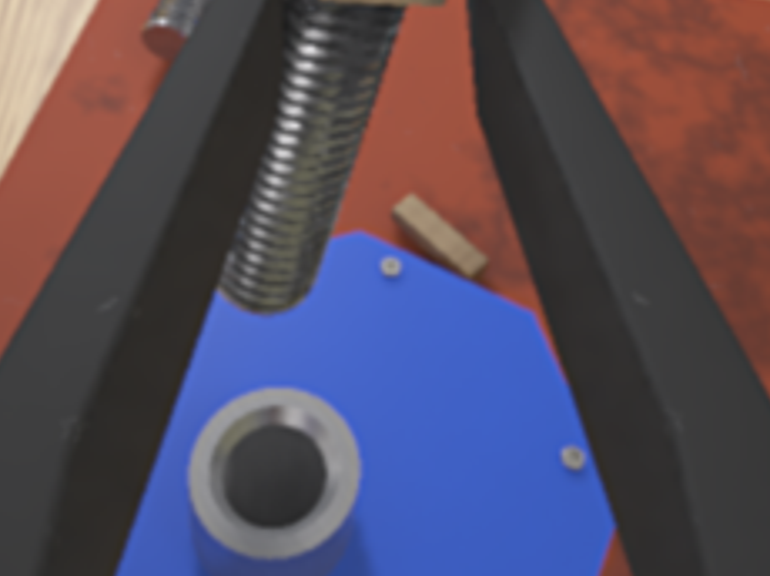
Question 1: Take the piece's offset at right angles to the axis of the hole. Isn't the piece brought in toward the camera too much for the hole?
No
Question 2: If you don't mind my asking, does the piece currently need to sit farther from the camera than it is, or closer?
closer
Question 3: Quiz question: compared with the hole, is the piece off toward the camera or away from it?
Away from it
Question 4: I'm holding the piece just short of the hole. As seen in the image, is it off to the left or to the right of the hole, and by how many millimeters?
To the left, 3.4 mm
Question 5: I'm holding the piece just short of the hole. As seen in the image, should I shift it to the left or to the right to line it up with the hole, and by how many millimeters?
To the right, 3.4 mm
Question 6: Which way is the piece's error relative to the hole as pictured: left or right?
Left
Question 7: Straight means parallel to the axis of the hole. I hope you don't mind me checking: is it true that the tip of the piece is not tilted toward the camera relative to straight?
No
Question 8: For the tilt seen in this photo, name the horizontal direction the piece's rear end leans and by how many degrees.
Right, 9°
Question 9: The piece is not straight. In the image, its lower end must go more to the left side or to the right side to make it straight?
right
